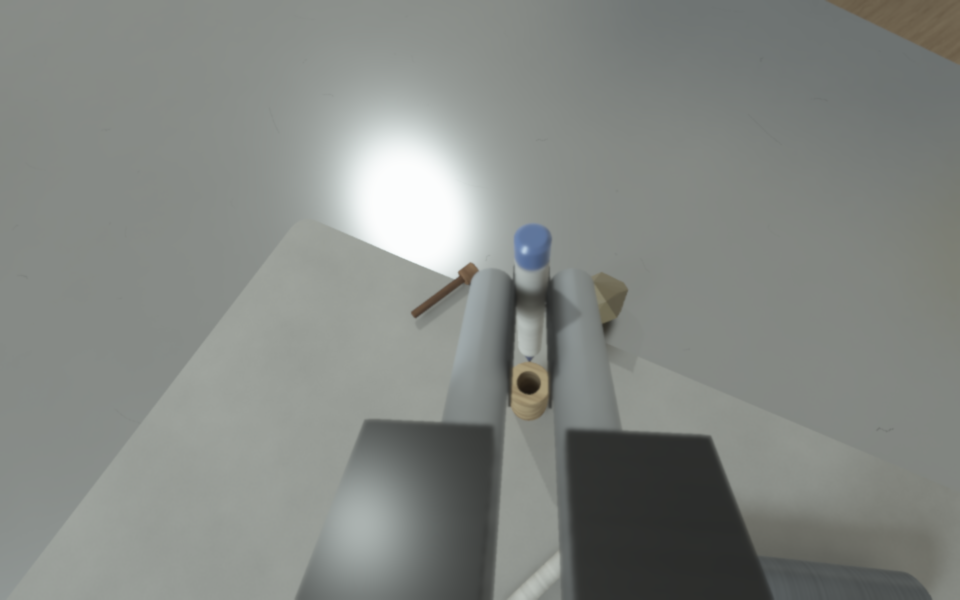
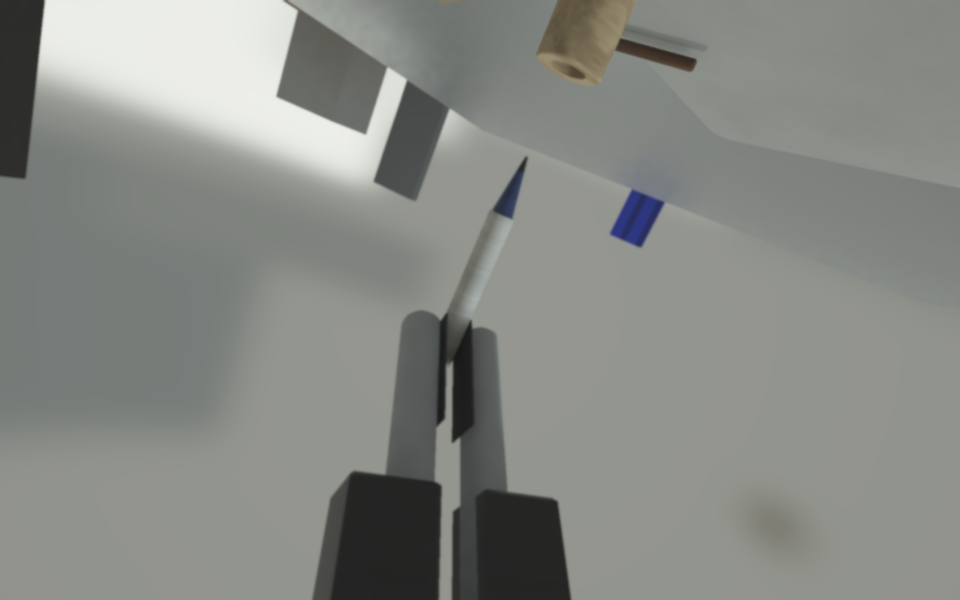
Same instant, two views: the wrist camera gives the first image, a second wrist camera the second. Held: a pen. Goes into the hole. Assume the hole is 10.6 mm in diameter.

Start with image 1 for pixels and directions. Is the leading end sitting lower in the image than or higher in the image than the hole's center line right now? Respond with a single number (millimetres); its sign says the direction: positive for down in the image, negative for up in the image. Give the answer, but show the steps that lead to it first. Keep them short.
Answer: Leading end at [529, 361], hole at [528, 382]
Gap along the axis ≈ 24.1 mm
Pushed straight in, it lands at [529, 377]
Its miss has a component of 5.4 px up in the image
Scale that way ≈ 2.27 px/mm
Offset = 5.4 / 2.27 = 2.4 mm
Answer: -2.4

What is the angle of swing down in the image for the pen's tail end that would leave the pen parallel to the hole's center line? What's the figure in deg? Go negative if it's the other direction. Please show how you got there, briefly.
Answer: Leading end at [529, 361]
50 mm back along its center line: [530, 307]
If it were straight, that would be at [530, 309]
The difference has a component of 2.1 px up in the image
At about 3.25 px/mm, that's 2.1 / 3.25 = 0.6 mm
Its tail end leans asin(0.6 / 50) = 1° that way, so its leading end points down in the image
Answer: 1
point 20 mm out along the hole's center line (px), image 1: [528, 370]
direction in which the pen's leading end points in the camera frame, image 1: [0.10, 0.42, 0.90]
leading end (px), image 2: [526, 156]
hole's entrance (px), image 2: [567, 70]
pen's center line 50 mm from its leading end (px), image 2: [461, 308]
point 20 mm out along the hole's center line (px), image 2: [536, 143]
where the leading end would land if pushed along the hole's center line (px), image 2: [563, 70]

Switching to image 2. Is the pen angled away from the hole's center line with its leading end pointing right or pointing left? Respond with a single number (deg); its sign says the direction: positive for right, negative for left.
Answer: 0
